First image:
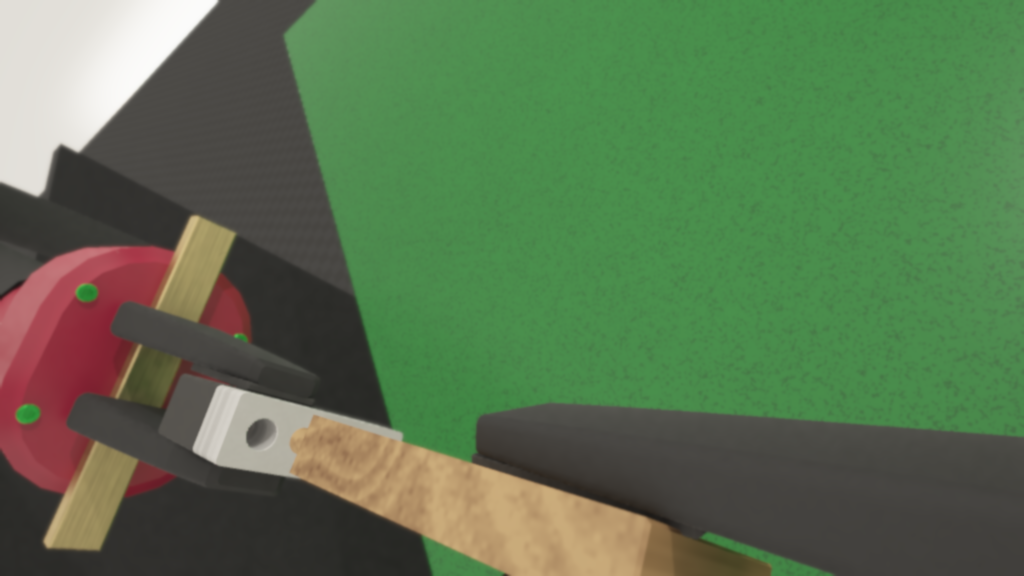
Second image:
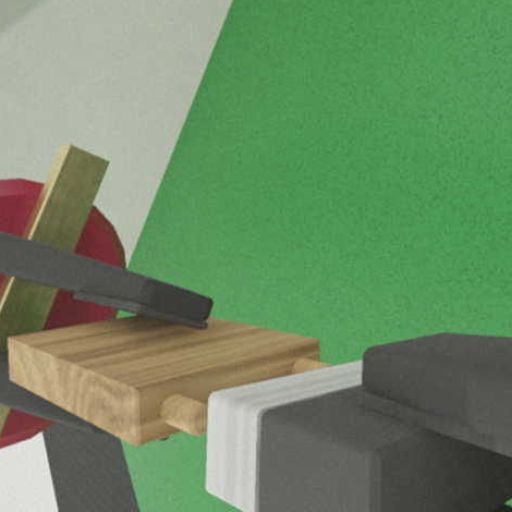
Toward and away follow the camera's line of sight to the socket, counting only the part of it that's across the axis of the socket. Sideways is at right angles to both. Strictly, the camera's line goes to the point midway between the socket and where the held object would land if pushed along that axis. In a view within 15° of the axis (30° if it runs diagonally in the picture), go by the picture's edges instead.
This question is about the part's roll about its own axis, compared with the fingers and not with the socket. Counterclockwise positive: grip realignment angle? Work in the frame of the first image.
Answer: +23°

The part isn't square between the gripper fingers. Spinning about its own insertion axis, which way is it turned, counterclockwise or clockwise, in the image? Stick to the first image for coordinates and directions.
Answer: clockwise

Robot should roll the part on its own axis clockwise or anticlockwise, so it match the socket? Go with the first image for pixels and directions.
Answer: anticlockwise
